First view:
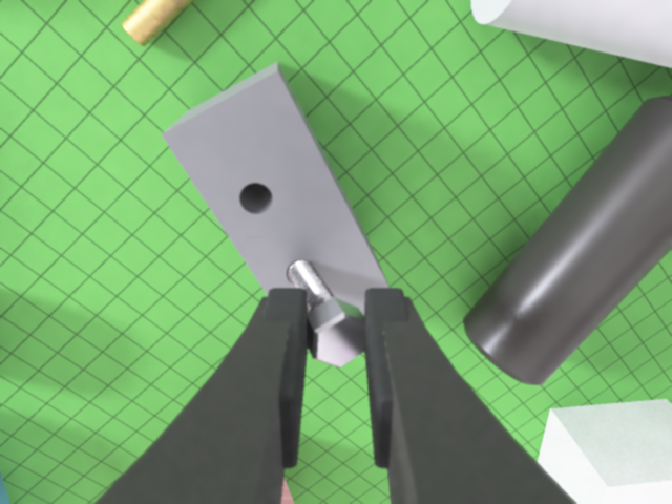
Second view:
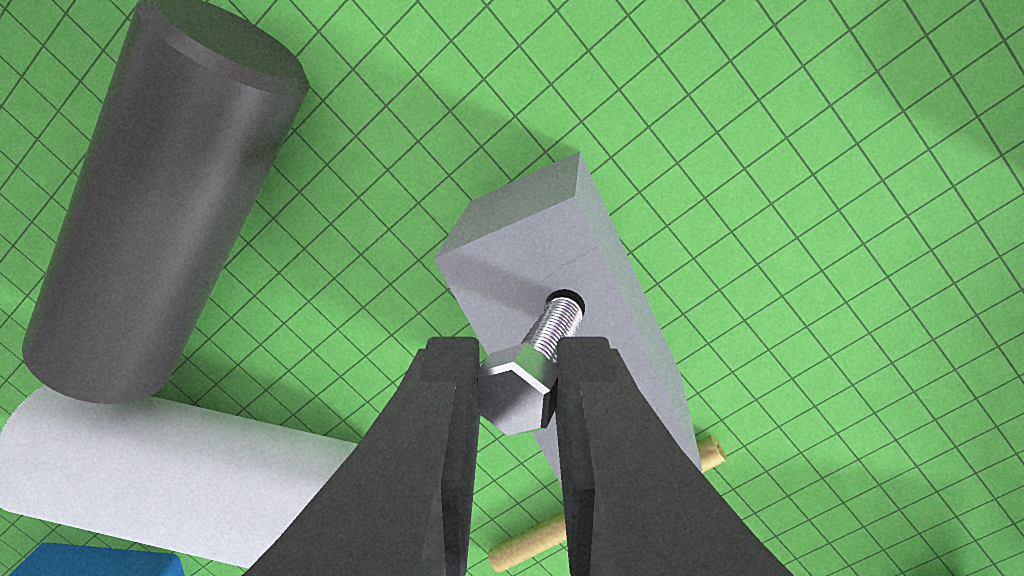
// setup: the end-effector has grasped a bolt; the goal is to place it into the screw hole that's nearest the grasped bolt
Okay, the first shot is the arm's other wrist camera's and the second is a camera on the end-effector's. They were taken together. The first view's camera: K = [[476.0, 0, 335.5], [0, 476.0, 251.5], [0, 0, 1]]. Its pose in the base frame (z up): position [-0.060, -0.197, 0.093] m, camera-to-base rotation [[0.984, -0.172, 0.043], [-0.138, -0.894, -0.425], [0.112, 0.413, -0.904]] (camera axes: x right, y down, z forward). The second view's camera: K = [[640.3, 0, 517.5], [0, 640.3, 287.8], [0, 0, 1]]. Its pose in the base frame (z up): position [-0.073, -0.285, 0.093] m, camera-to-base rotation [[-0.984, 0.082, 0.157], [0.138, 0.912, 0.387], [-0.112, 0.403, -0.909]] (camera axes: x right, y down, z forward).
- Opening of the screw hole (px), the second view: [564, 307]
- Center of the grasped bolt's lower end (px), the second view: [564, 314]
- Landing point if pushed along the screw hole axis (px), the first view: [301, 270]
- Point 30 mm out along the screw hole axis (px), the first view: [310, 362]
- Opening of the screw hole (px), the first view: [301, 273]
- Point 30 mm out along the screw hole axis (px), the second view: [552, 422]
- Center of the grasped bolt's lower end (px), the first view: [301, 272]
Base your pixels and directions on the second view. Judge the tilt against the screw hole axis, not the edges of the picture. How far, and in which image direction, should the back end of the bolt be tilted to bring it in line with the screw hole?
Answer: 12° to the right
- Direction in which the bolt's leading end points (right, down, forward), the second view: [0.32, -0.37, 0.87]
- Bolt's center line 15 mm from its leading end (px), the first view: [322, 308]
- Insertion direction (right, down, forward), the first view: [-0.11, -0.41, 0.90]
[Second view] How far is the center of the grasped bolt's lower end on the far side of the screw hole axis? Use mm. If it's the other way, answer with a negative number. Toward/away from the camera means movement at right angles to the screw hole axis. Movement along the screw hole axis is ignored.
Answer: 0.7
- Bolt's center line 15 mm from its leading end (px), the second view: [536, 359]
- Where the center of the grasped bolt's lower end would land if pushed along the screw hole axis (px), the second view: [564, 311]
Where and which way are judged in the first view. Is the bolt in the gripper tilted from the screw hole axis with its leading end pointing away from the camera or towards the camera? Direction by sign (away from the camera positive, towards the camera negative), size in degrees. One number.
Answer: -1
